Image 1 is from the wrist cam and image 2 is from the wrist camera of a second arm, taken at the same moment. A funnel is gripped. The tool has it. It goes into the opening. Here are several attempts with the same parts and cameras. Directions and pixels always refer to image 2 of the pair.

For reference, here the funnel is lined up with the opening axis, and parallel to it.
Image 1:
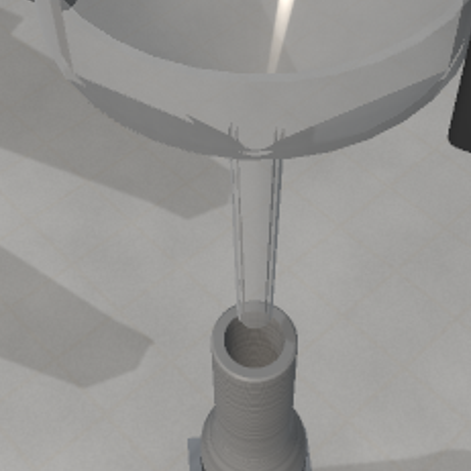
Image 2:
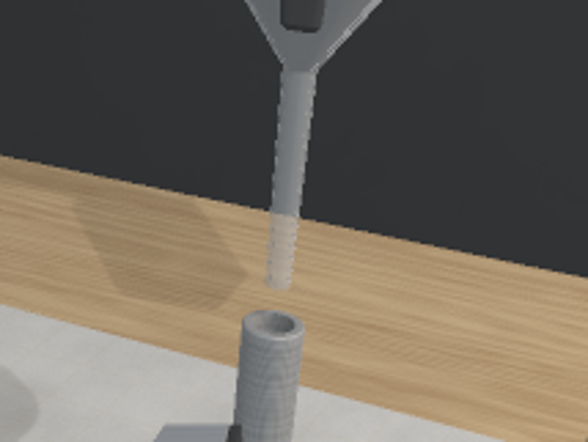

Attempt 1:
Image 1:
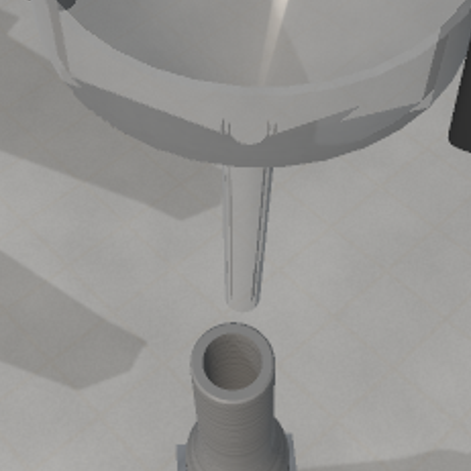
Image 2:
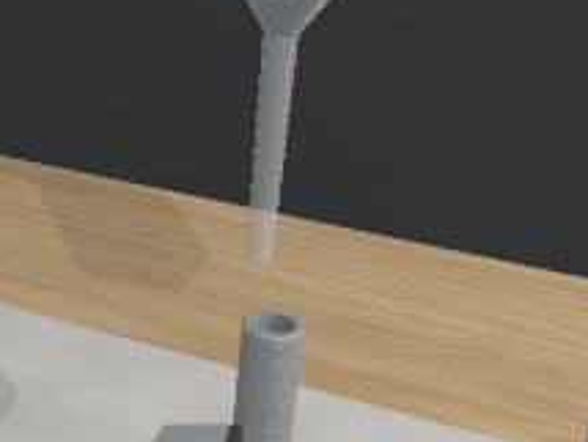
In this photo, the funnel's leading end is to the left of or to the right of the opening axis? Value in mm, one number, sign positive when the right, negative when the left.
-4.1

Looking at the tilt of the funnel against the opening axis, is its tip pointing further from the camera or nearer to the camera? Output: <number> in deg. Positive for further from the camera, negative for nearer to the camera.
-2

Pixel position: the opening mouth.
x=273, y=323
